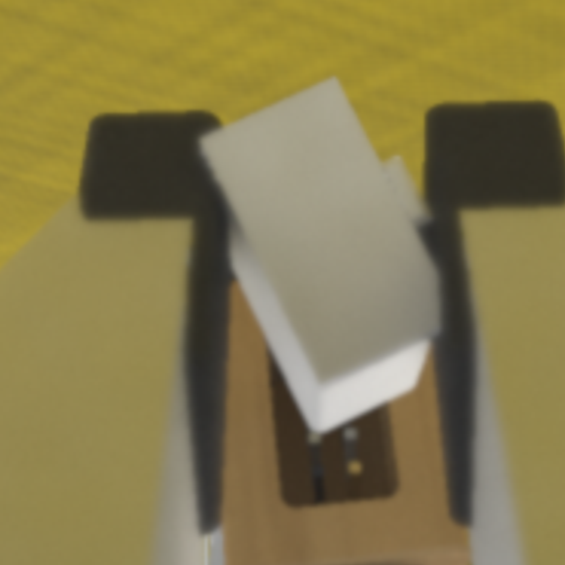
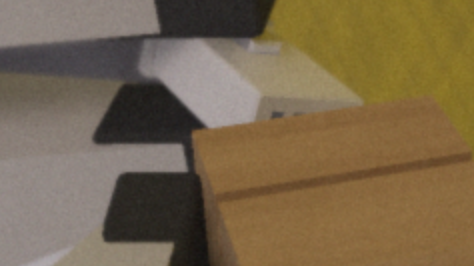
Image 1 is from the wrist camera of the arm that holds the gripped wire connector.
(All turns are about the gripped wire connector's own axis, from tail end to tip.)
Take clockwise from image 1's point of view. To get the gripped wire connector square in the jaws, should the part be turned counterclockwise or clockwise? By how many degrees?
clockwise, 24°
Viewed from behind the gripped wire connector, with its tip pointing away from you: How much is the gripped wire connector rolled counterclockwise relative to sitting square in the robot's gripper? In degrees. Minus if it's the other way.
+24
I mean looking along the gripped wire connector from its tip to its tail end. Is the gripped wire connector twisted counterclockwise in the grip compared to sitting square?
no
